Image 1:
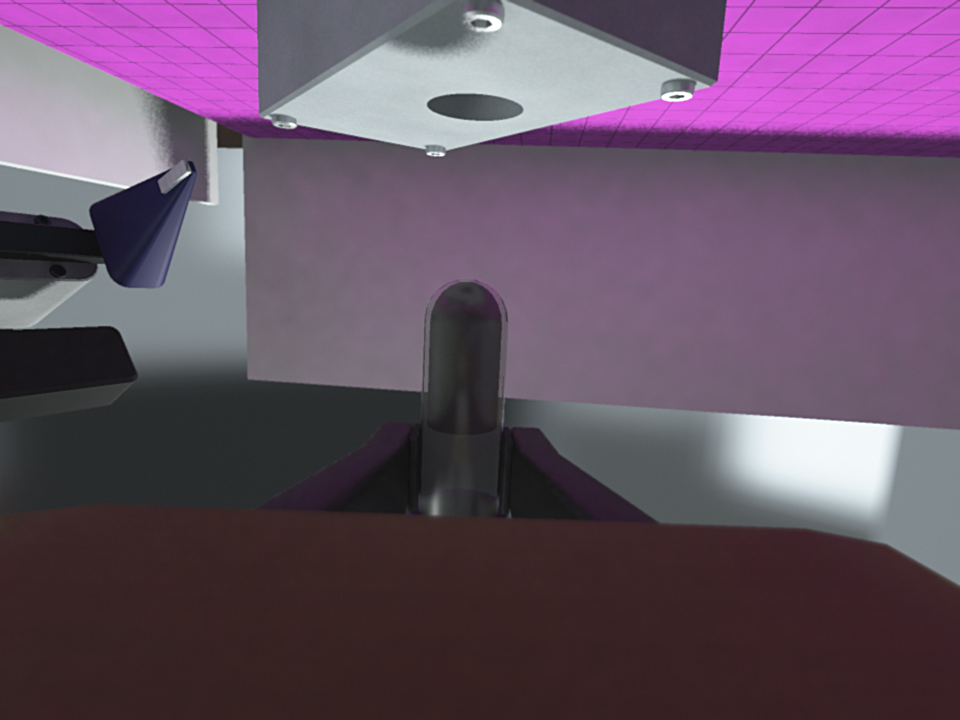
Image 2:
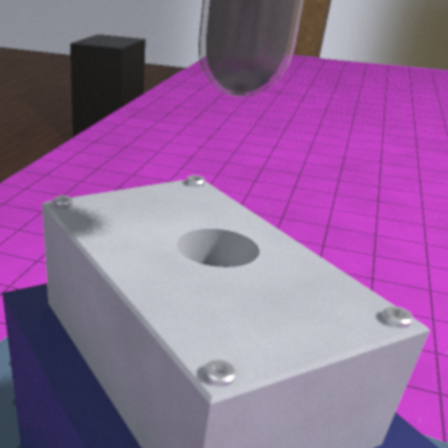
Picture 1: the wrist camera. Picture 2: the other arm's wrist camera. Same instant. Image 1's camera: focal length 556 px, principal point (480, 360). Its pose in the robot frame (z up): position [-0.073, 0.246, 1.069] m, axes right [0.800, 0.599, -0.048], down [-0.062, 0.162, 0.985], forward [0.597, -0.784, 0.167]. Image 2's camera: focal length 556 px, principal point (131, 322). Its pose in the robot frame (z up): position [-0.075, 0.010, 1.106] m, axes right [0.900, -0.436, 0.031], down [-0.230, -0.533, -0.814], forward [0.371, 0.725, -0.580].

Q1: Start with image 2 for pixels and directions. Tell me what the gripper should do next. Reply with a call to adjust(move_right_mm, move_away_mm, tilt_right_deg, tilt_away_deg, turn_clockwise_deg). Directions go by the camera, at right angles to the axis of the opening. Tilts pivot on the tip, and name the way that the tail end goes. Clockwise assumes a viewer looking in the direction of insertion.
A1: adjust(0.0, -0.1, 0, 0, 0)
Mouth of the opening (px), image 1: (475, 108)
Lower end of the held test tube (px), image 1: (467, 279)
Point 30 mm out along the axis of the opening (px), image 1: (469, 232)
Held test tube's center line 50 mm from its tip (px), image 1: (460, 462)
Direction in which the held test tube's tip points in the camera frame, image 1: [0.04, -0.98, -0.17]
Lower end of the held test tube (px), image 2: (238, 94)
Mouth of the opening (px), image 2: (217, 246)
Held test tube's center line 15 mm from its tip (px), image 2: (248, 26)
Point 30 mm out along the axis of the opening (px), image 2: (231, 143)
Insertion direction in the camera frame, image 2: [-0.03, 0.81, 0.58]
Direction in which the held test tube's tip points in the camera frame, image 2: [-0.04, 0.81, 0.58]
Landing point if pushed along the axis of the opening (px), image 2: (218, 246)
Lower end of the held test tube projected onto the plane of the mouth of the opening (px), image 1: (475, 108)
